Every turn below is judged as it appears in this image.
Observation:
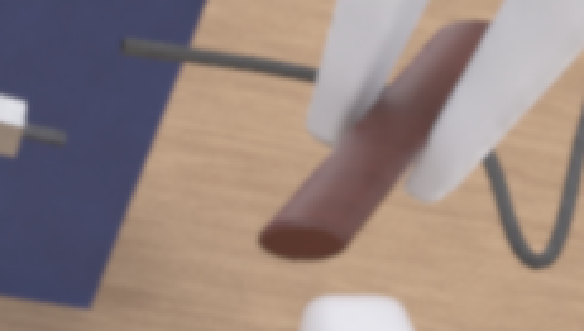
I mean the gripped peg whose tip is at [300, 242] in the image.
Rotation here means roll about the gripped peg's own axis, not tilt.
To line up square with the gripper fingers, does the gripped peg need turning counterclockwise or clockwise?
clockwise
